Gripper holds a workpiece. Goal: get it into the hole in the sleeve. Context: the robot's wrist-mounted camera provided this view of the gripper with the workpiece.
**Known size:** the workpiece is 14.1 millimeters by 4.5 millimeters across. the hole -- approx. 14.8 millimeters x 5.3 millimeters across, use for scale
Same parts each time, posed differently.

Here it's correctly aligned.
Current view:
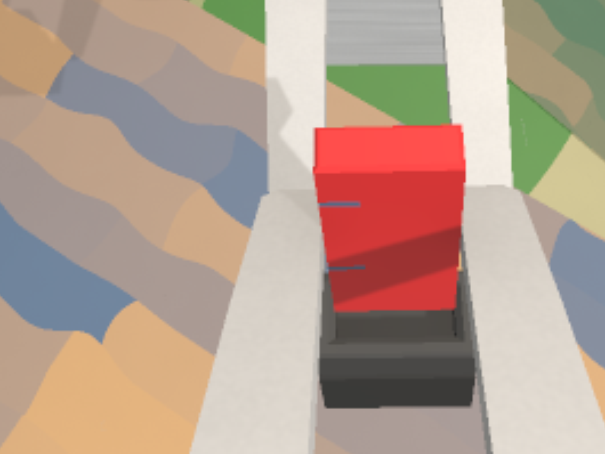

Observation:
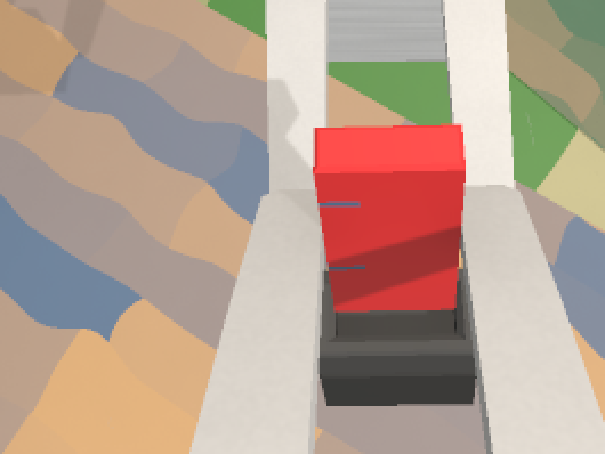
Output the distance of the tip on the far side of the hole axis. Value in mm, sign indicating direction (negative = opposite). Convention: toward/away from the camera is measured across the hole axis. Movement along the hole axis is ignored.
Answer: 0

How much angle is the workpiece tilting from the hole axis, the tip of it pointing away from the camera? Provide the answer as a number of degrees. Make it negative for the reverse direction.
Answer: -0.1

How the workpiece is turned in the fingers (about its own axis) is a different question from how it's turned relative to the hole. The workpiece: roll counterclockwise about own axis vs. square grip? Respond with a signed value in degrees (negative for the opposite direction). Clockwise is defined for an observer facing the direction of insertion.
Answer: 0.0

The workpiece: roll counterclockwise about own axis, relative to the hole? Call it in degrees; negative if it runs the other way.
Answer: 0.0

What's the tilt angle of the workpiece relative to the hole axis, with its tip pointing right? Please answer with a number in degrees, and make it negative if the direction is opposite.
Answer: -0.5

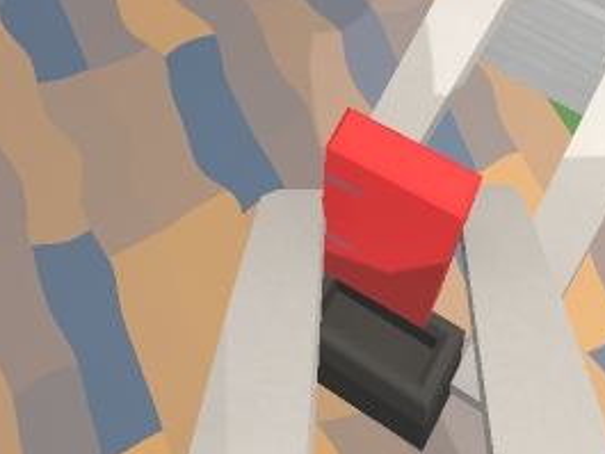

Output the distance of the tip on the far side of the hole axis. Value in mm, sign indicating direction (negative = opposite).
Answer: 2

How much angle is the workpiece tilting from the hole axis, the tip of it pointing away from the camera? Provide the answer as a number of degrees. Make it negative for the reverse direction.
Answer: 2.9

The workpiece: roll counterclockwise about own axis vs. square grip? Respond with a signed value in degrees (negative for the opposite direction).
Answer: -28.4

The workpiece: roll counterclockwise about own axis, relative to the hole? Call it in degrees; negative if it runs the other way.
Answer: 3.1

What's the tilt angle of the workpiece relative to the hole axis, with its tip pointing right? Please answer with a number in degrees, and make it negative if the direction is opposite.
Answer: -3.9

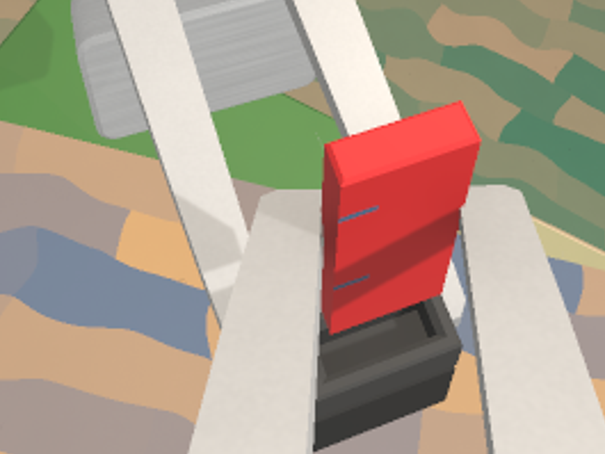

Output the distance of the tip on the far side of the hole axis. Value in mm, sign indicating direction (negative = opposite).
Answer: 0

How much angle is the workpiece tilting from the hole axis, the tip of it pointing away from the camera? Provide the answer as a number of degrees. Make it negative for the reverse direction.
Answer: 0.0

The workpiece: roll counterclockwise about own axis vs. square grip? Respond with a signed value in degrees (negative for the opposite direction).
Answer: 20.0

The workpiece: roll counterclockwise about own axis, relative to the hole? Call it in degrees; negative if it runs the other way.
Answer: 0.0

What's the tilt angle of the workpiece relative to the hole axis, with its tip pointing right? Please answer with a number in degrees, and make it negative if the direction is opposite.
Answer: 0.1
